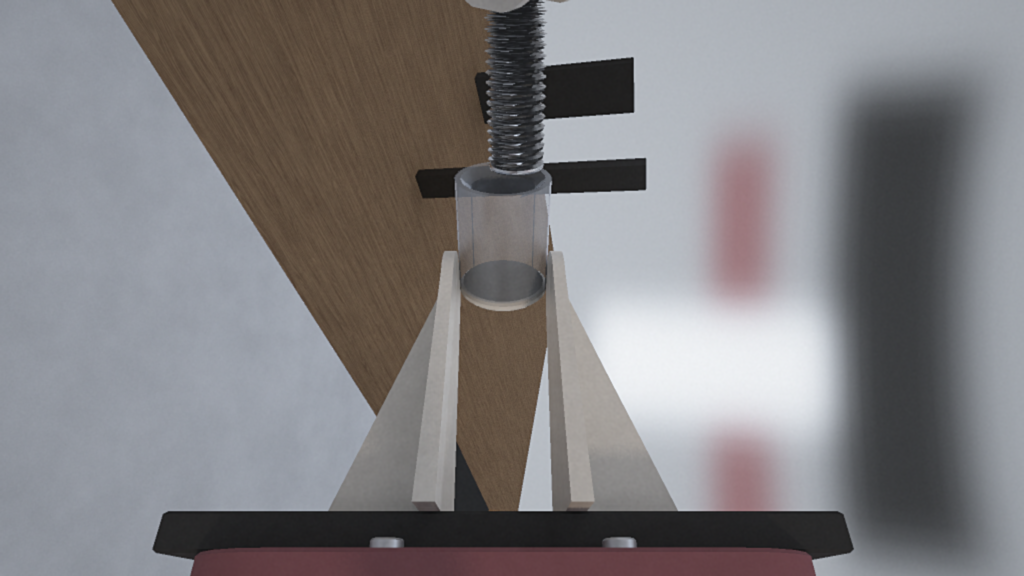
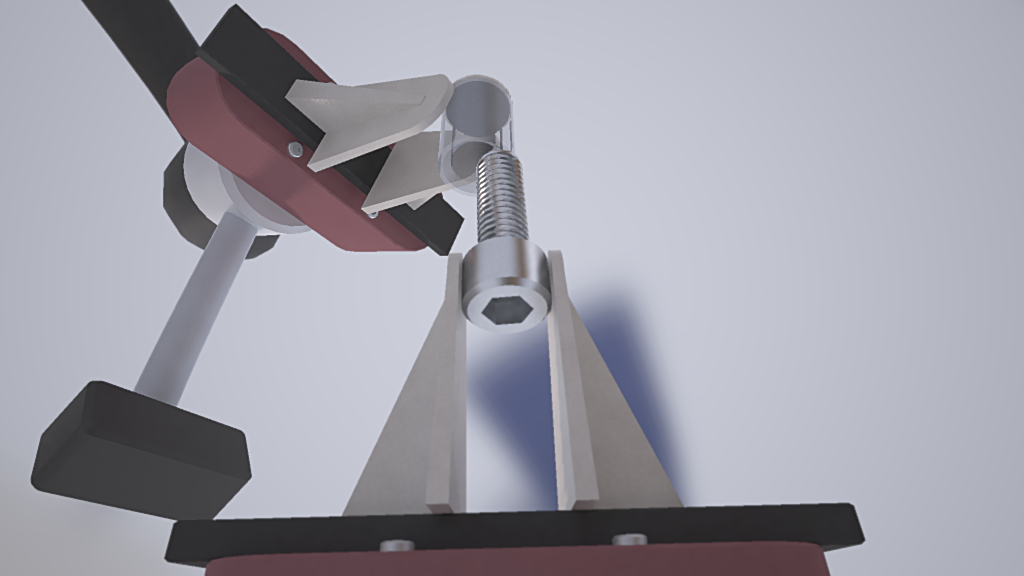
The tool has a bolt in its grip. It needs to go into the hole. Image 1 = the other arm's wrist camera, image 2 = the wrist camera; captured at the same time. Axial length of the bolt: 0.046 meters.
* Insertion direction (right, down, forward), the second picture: [-0.02, -0.80, 0.60]
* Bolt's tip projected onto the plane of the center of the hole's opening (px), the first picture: (516, 169)
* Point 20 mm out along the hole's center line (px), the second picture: (476, 225)
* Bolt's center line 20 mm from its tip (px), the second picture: (502, 222)
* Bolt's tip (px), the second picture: (499, 167)

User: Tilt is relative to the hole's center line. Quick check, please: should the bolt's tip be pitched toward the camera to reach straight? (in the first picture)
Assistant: No

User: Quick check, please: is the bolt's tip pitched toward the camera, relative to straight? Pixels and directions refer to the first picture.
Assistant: Yes
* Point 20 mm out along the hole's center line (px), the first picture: (503, 75)

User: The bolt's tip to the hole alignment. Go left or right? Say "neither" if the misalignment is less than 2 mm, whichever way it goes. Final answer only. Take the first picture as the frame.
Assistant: Left
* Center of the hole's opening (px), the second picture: (476, 168)
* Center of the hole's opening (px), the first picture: (503, 177)
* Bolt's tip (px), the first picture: (516, 167)

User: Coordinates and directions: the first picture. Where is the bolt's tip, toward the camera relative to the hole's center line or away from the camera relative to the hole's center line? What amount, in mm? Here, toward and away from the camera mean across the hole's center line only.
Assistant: 5.0 mm away

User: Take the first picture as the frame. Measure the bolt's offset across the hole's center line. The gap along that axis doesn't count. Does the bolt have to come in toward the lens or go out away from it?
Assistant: in
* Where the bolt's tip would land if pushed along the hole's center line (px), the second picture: (499, 166)
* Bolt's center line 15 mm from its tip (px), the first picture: (515, 94)
